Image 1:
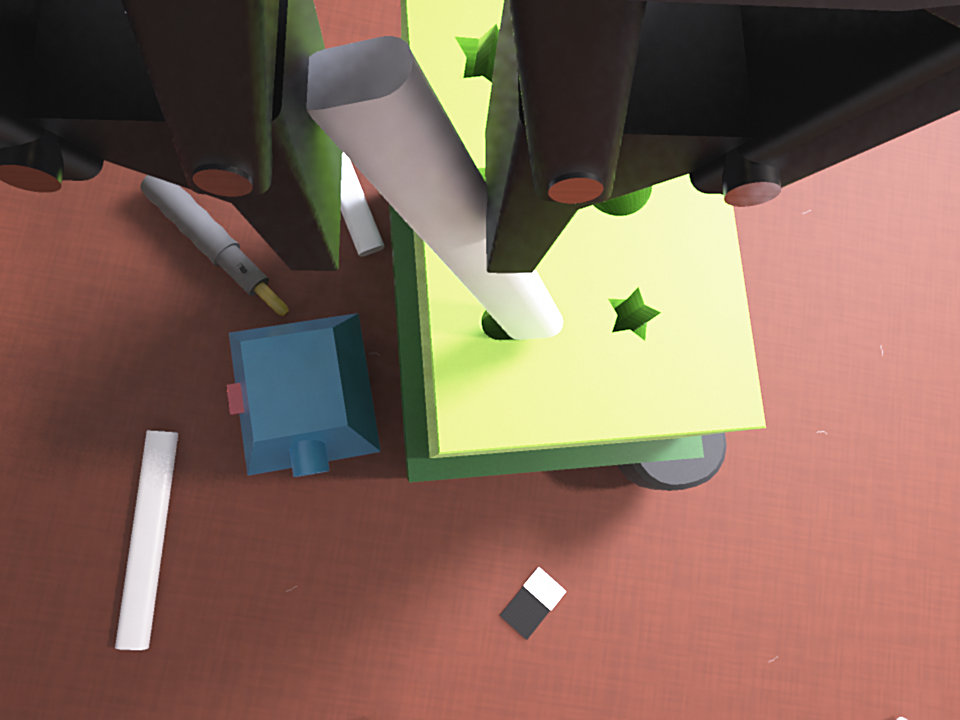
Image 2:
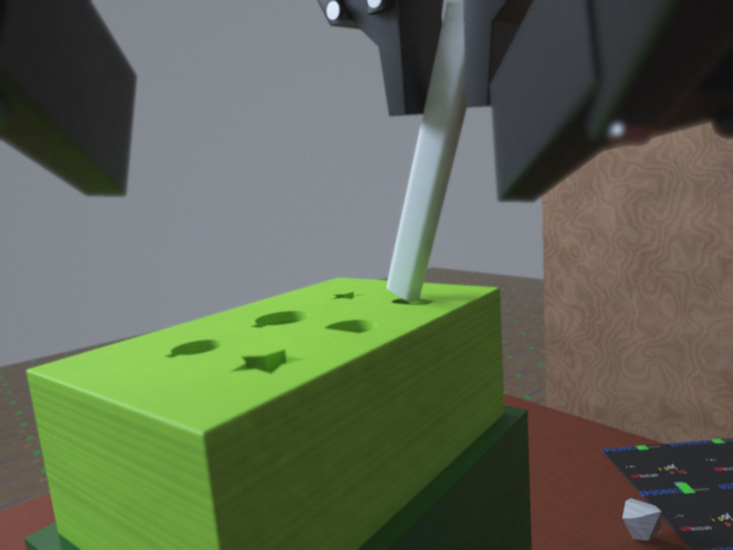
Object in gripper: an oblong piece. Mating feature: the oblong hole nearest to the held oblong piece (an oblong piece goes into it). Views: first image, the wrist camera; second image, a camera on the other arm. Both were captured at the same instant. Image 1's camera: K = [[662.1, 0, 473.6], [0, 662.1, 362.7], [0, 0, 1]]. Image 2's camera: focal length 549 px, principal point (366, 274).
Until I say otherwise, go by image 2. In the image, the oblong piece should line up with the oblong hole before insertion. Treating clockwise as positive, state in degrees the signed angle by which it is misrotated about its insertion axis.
+4°
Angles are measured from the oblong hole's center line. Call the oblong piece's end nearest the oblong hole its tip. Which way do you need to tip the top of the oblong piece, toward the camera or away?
away
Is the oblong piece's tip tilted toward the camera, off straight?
No.
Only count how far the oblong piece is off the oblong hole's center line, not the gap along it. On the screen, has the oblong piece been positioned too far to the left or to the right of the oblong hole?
It has been positioned too far to the left.
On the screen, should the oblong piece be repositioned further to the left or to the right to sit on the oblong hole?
It should be repositioned further to the right.
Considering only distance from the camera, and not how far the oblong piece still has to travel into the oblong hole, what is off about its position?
It is too far from the camera
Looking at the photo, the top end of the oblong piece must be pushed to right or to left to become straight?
left
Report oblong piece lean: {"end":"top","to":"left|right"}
{"end":"top","to":"right"}
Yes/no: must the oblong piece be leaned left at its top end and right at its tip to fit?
yes
